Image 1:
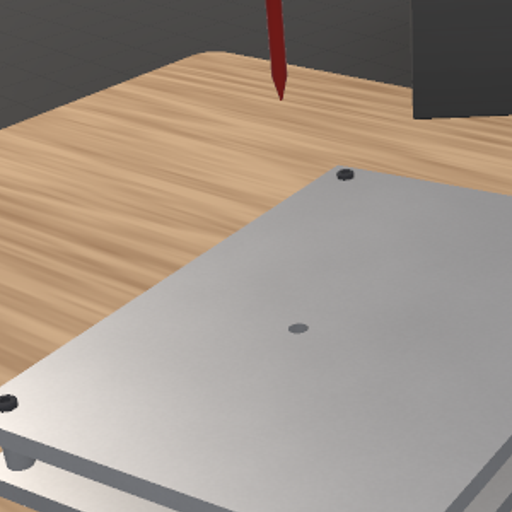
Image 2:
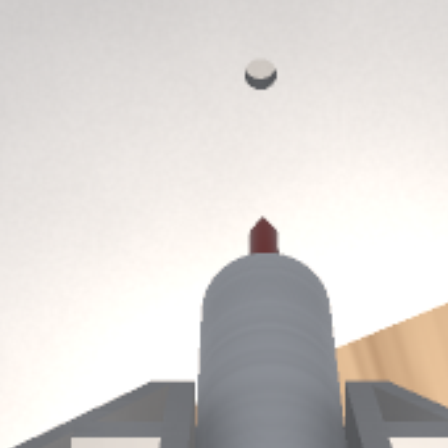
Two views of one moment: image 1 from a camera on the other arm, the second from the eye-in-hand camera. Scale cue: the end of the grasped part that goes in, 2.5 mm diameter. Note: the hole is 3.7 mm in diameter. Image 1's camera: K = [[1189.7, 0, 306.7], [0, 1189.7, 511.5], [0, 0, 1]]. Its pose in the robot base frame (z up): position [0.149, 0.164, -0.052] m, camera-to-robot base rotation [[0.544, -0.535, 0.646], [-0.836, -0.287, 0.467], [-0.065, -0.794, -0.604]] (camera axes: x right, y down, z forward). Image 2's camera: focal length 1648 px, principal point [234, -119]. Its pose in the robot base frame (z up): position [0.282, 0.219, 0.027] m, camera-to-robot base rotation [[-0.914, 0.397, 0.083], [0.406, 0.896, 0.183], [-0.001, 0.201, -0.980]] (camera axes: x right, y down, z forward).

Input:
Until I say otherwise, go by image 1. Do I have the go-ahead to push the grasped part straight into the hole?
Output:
Yes. It's lined up and straight, so guide it straight in.
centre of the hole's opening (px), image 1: [298, 328]
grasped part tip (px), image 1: [281, 100]
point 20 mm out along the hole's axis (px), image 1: [290, 223]
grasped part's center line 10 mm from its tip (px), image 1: [276, 34]
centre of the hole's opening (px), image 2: [260, 74]
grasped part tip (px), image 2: [263, 218]
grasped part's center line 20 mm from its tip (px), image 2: [266, 321]
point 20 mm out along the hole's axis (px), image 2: [263, 135]
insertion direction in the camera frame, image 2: [0.00, -0.20, 0.98]
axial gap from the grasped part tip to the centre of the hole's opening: 41 mm
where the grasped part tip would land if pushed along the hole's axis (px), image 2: [257, 76]
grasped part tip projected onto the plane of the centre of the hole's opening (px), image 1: [299, 327]
